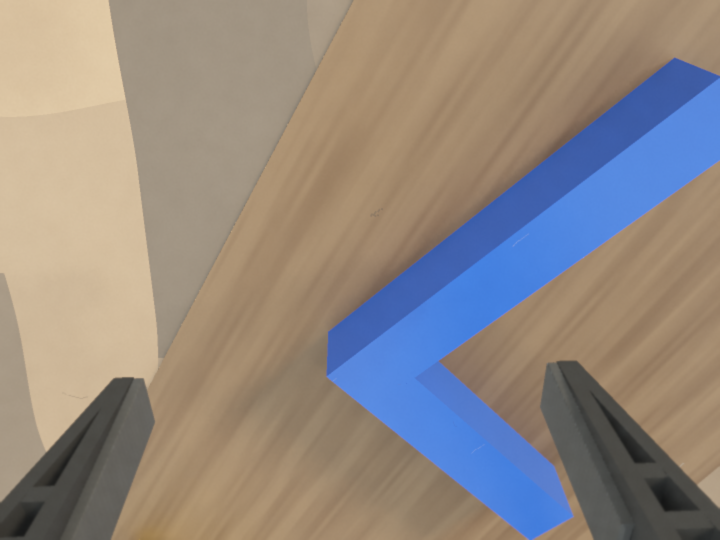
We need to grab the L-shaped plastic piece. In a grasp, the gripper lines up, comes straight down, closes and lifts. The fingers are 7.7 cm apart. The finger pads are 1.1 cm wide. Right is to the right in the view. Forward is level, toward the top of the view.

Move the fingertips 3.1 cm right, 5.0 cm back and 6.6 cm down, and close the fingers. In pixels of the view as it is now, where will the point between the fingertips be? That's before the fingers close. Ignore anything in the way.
(441, 375)

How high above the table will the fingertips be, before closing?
0.9 cm

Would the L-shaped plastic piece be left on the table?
No.
